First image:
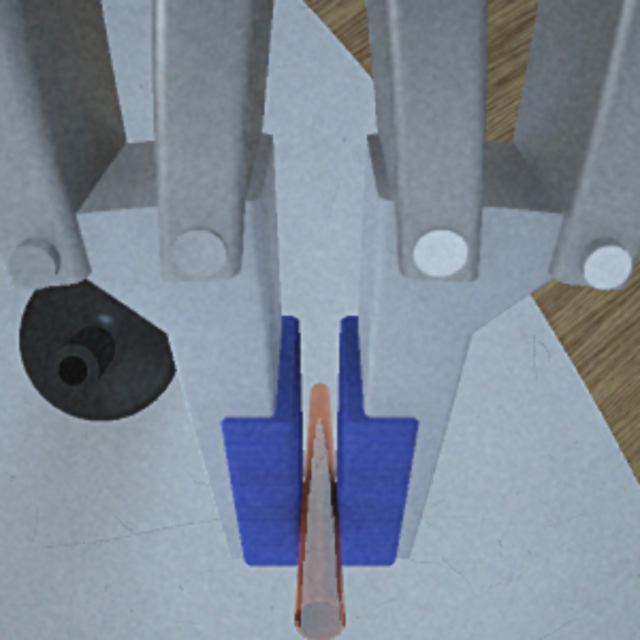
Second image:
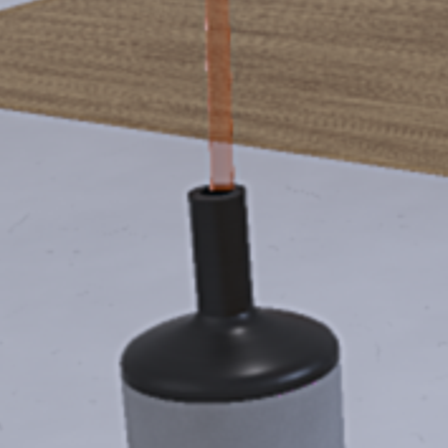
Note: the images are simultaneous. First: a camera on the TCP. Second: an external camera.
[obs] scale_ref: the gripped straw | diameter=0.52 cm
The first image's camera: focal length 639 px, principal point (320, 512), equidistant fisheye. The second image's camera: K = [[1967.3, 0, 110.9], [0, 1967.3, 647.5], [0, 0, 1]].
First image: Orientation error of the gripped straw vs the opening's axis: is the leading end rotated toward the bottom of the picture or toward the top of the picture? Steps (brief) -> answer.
Leading end at (320, 393)
50 mm back along its center line: (320, 452)
If it were straight, that would be at (362, 467)
The difference has a component of 16.2 px toward the top of the picture
At about 5.13 px/mm, that's 16.2 / 5.13 = 3.2 mm
Its tail end leans asin(3.2 / 50) = 4° that way, so its leading end points toward the bottom of the picture
Final answer: down
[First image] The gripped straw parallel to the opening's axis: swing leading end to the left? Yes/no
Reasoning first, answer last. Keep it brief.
Leading end at (320, 393)
50 mm back along its center line: (320, 452)
If it were straight, that would be at (362, 467)
The difference has a component of 41.8 px to the left
At about 5.44 px/mm, that's 41.8 / 5.44 = 7.7 mm
Its tail end leans asin(7.7 / 50) = 9° that way, so its leading end points to the right
Final answer: yes
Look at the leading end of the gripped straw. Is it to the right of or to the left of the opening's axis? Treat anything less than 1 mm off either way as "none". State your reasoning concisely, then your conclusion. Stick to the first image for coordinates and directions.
Leading end at (320, 393), opening at (72, 370)
Gap along the axis ≈ 19.3 mm
Pushed straight in, it lands at (309, 374)
Its miss has a component of 238.4 px to the right
Scale that way ≈ 3.59 px/mm
Offset = 238.4 / 3.59 = 66.4 mm
Final answer: right
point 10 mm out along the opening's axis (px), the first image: (65, 379)
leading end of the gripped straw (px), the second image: (222, 188)
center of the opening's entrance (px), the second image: (216, 191)
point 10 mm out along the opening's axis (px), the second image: (213, 152)
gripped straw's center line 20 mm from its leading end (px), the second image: (219, 94)
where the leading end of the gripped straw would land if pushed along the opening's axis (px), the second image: (228, 273)
